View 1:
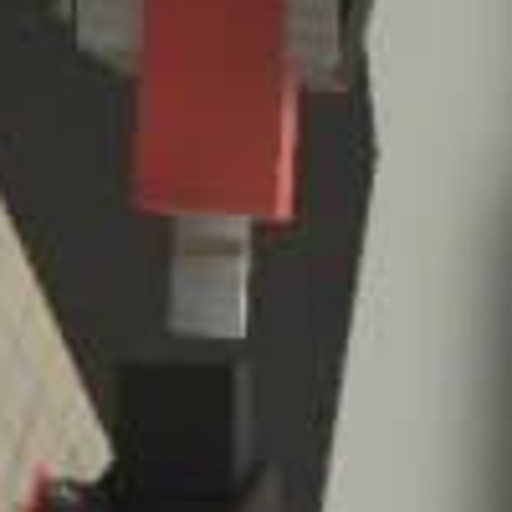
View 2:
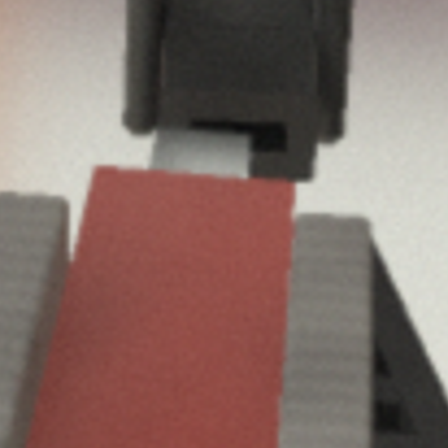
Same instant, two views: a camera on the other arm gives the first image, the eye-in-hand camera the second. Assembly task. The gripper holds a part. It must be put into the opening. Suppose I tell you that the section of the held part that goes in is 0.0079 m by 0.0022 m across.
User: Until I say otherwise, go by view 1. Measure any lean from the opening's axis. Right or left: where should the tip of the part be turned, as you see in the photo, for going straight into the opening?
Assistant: right
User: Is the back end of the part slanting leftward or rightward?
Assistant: It slants rightward.
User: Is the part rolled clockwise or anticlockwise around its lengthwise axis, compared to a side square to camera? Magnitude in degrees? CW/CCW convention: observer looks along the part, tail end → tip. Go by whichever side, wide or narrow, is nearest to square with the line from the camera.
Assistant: Hard to tell from this view: somewhere between 24 degrees clockwise and 10 degrees anticlockwise. A closer look or another angle would help.
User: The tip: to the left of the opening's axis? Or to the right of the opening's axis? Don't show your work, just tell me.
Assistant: right
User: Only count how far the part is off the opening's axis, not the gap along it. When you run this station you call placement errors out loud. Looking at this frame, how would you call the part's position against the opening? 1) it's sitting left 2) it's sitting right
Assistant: 2
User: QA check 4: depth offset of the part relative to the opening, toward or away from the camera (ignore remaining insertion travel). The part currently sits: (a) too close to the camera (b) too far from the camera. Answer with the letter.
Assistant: a
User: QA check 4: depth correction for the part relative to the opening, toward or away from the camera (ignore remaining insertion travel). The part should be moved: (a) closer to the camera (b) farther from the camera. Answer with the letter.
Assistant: b
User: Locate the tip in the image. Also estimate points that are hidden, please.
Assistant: (206,335)
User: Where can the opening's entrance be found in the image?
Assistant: (182,360)
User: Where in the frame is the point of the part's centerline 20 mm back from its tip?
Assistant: (216,156)
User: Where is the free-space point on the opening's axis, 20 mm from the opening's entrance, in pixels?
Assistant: (180,182)
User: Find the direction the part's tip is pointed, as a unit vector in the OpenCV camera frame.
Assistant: [-0.08, 0.99, 0.11]
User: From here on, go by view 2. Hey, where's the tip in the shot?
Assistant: (203,142)
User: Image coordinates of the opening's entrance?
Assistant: (237,136)
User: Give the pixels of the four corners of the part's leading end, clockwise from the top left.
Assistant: (156,126), (251,134), (249,159), (155,150)
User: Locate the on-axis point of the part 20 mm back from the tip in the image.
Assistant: (186,252)
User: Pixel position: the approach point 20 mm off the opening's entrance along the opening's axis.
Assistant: (238,239)
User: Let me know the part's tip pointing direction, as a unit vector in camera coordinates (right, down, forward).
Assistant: [0.06, -0.54, 0.84]
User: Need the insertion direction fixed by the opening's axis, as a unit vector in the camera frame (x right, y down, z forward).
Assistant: [0.01, -0.53, 0.85]
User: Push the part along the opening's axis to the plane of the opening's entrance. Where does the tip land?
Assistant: (203,128)
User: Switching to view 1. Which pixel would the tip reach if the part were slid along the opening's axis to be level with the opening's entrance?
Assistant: (206,361)
